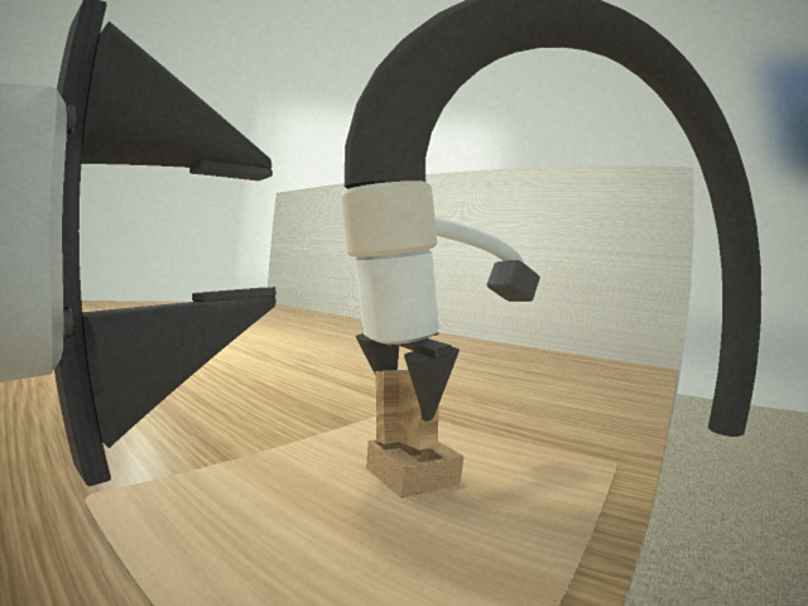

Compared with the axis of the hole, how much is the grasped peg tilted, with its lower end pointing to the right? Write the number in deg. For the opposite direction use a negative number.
6
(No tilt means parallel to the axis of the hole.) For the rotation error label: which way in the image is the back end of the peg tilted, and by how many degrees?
Left, 6°
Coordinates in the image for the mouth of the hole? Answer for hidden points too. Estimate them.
(415, 448)
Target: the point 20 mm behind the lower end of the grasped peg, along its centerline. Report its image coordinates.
(413, 416)
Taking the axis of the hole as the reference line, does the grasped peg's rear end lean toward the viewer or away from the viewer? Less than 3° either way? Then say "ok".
Away
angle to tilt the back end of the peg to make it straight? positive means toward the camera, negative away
+7°
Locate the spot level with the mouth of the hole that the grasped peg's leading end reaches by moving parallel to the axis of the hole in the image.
(412, 450)
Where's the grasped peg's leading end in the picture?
(413, 442)
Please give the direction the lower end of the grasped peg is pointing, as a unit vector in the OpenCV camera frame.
[0.01, 1.00, -0.08]
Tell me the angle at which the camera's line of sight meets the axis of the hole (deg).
67
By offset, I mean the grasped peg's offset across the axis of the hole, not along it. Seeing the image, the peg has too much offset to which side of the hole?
The left
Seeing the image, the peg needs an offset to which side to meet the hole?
The right
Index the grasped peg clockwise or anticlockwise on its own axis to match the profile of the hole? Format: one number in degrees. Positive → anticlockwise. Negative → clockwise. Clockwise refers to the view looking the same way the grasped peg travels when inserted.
1
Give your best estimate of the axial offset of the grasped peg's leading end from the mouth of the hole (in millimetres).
6.6
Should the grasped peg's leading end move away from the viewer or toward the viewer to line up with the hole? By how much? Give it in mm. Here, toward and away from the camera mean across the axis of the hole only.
Hard to tell from this view: probably between 5.0 mm toward and 6.0 mm away. A closer look or another angle would help.
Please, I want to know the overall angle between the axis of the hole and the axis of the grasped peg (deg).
9
